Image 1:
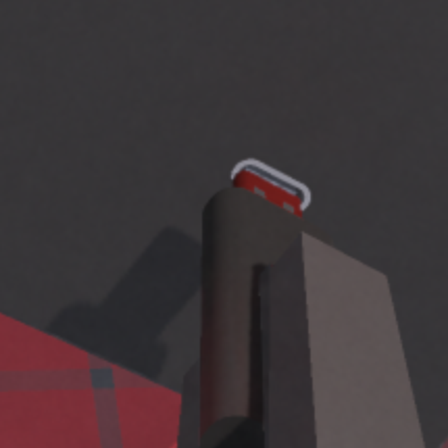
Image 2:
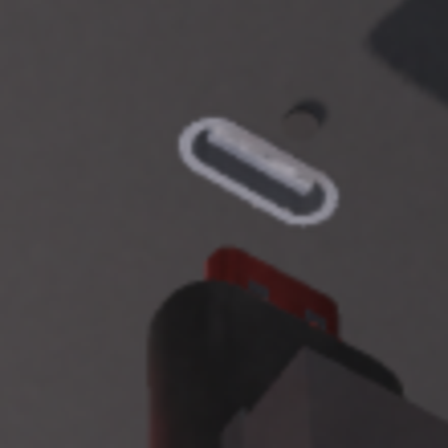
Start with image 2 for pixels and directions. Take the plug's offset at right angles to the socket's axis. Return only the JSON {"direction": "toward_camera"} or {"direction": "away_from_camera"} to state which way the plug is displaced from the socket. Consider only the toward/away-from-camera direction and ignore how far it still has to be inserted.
{"direction": "away_from_camera"}
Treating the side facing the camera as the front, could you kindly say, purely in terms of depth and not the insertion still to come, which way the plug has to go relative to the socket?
Toward the front
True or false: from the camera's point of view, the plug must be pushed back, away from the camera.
False
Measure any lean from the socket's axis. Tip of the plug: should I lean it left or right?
Right.
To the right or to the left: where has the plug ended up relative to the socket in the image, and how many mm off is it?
To the right, 1.4 mm
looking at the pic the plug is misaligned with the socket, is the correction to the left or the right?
to the left
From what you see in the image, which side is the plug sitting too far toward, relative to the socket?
The right
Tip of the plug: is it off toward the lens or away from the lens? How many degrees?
Away from the lens, 5°
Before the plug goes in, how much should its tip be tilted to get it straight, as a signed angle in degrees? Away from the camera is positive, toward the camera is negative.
-5°
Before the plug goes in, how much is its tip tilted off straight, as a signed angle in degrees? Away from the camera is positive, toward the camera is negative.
+5°
